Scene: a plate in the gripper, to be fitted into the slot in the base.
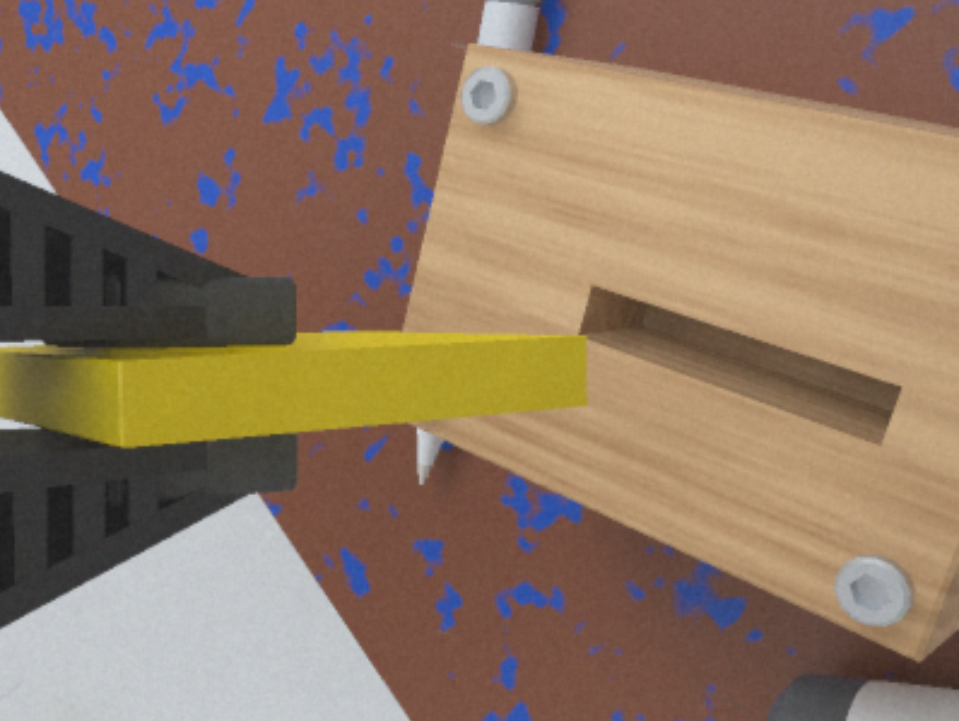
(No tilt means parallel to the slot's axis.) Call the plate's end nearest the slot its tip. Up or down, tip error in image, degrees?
Down 5°

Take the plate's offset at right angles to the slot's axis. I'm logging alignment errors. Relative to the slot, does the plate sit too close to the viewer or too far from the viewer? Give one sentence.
It sits too far from the viewer.

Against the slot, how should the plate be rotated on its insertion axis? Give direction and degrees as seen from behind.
Clockwise 19°

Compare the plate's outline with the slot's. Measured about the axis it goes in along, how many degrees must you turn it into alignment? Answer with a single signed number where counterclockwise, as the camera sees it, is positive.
-19 degrees

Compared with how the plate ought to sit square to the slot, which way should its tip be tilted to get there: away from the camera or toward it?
Away from the camera

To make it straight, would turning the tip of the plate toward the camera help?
No

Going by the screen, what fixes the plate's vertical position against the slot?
Bring it lower

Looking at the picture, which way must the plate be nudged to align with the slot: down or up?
Down

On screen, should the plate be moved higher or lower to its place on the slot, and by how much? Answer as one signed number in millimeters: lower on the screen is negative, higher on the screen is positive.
-4.7 mm
